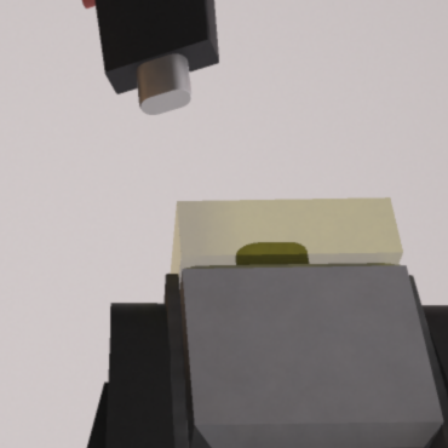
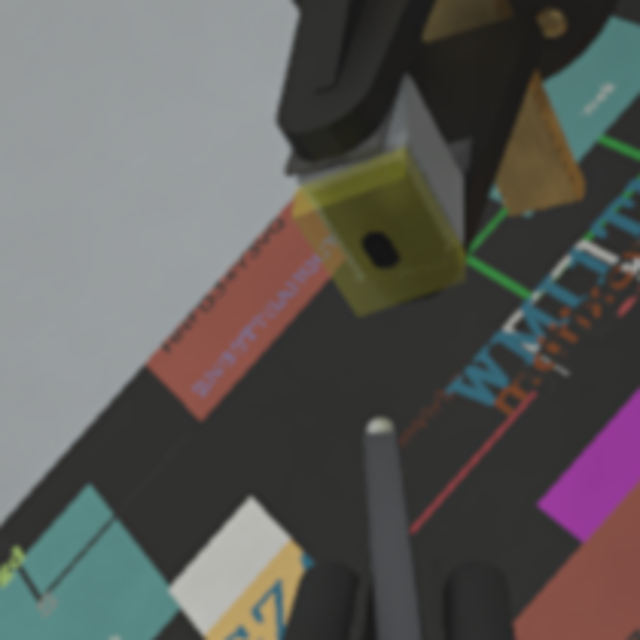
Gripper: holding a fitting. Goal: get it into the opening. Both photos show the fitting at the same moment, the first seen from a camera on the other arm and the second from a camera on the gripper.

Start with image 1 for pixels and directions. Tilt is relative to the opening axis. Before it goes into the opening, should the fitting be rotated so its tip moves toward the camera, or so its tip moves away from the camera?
It should be rotated so its tip moves toward the camera.

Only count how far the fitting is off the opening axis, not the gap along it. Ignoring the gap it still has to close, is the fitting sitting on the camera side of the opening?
No

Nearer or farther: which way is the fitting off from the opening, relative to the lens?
Farther

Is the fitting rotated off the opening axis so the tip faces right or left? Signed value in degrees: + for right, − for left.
1

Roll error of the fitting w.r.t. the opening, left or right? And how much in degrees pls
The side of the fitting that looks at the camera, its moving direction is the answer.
22 degrees left

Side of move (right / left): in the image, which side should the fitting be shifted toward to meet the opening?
Right

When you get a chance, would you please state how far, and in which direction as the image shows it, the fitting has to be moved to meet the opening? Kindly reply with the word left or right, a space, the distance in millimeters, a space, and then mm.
right 8.9 mm
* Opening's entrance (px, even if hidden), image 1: [271, 255]
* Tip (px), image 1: [165, 102]
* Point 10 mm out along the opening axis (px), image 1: [259, 177]
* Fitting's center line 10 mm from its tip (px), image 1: [158, 36]
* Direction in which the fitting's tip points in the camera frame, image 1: [0.04, 0.86, -0.50]
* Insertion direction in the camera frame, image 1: [0.00, 0.82, -0.58]
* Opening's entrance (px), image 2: [380, 250]
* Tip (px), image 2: [380, 434]
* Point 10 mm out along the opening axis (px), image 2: [378, 302]
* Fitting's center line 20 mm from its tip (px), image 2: [393, 562]
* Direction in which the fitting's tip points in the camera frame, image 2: [-0.10, -0.77, 0.63]
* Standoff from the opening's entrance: 24.4 mm
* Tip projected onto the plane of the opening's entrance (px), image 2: [386, 301]
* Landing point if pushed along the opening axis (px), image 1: [179, 277]
